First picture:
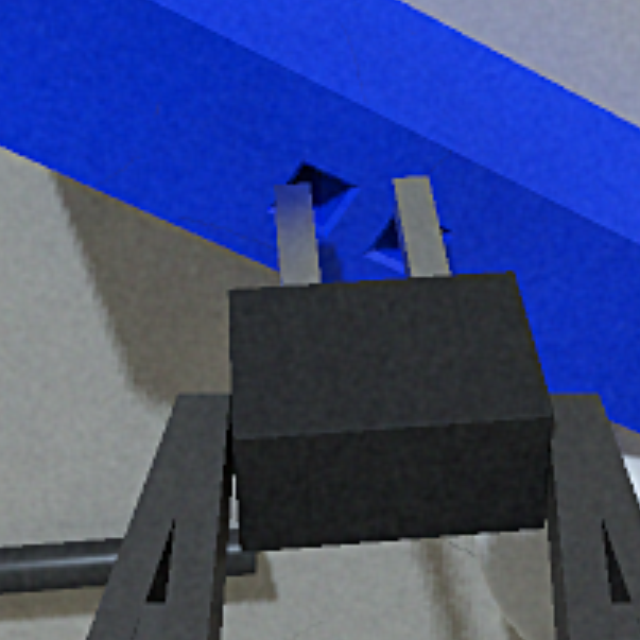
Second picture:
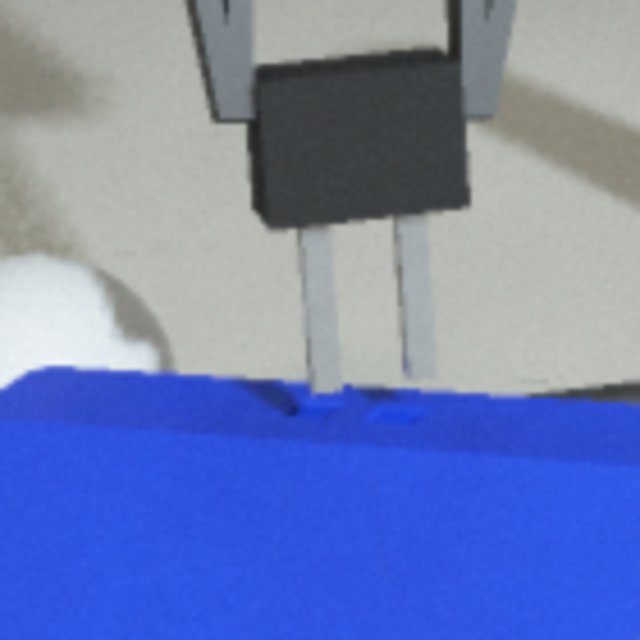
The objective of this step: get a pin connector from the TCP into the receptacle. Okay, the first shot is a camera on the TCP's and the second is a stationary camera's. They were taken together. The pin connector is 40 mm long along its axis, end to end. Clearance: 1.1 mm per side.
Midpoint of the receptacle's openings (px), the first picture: (362, 222)
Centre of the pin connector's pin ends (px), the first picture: (351, 195)
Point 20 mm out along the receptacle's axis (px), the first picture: (377, 339)
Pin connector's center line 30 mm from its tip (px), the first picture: (381, 399)
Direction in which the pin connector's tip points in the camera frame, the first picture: [-0.11, -0.52, 0.85]
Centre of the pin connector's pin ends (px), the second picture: (373, 382)
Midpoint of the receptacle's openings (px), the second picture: (353, 411)
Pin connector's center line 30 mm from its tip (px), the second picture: (355, 143)
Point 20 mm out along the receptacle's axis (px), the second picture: (345, 256)
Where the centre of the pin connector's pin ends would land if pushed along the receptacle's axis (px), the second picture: (375, 427)
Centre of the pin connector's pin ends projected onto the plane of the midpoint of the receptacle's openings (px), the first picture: (348, 165)

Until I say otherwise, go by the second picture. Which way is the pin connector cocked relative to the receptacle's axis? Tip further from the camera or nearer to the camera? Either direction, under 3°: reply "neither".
neither

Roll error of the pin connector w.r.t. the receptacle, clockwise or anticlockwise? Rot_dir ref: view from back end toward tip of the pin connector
Anticlockwise

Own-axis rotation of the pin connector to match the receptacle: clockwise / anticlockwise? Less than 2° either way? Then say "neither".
Clockwise

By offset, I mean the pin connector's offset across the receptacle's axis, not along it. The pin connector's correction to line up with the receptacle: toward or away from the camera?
Away

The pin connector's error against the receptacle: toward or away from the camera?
Toward

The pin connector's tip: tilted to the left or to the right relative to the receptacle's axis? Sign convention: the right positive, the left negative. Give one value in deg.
1

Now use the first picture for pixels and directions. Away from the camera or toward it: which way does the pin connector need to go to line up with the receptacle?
away

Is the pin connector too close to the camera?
Yes.
